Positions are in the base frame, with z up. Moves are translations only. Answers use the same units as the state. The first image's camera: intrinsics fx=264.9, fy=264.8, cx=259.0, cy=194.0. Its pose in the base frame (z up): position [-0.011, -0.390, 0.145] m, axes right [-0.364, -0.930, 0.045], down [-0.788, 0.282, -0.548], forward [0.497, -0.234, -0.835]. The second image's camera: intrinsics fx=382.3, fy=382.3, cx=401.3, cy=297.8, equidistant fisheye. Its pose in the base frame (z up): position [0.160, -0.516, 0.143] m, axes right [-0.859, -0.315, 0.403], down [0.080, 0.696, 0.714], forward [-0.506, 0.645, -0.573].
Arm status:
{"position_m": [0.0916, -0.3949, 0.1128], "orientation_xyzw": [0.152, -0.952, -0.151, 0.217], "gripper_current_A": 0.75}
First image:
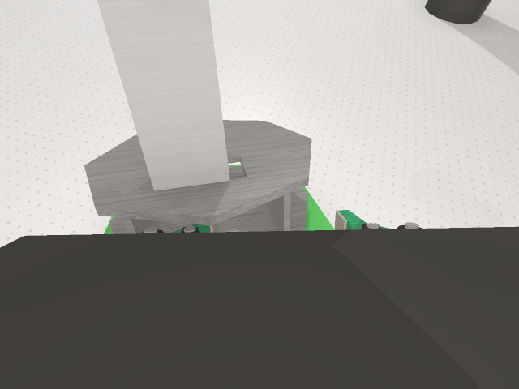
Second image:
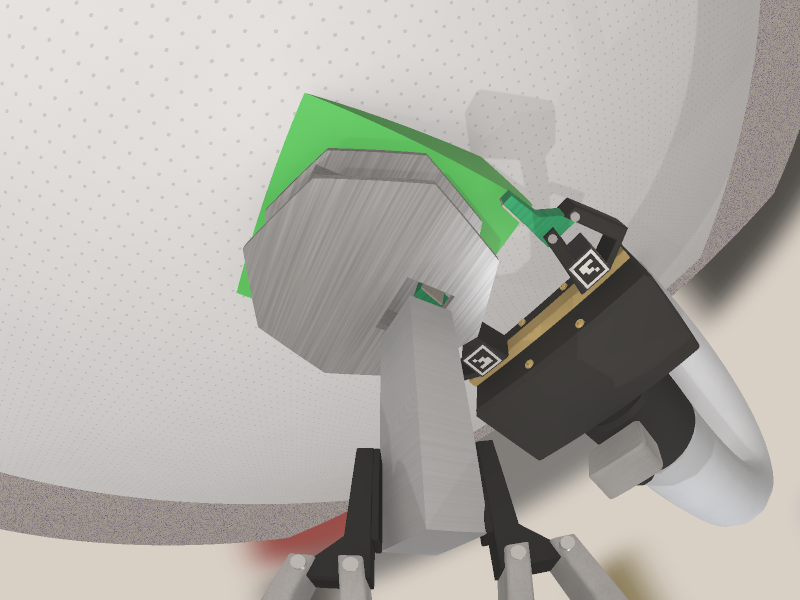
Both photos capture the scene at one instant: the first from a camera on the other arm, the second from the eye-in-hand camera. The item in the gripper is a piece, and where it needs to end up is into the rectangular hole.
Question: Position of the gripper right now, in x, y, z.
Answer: [0.0916, -0.3949, 0.1128]

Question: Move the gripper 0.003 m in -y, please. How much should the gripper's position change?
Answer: [0.0000, -0.0030, 0.0000]
